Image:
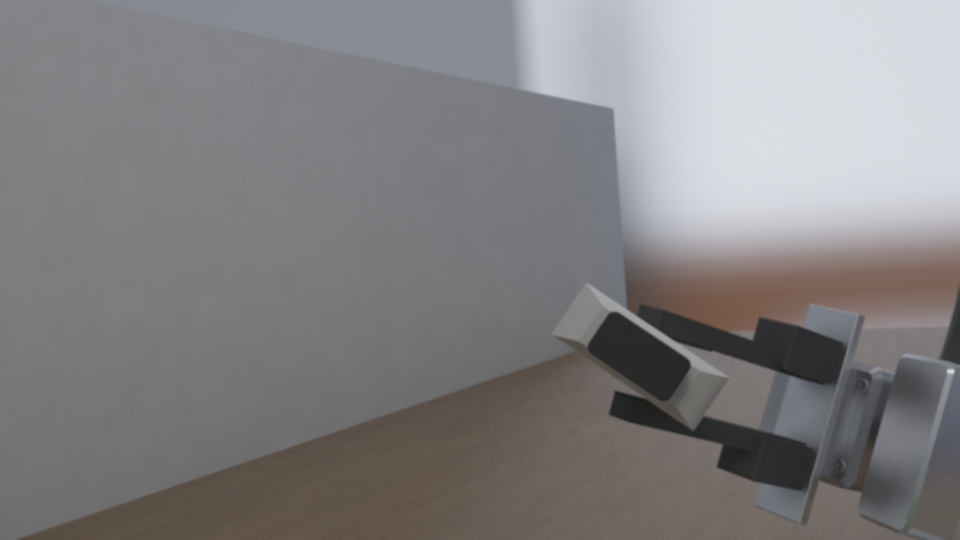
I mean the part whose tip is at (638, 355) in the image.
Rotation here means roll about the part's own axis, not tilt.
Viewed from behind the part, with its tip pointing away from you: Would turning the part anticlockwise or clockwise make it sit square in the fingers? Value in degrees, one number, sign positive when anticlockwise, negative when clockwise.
-18
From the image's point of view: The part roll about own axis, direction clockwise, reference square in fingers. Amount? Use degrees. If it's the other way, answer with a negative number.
18
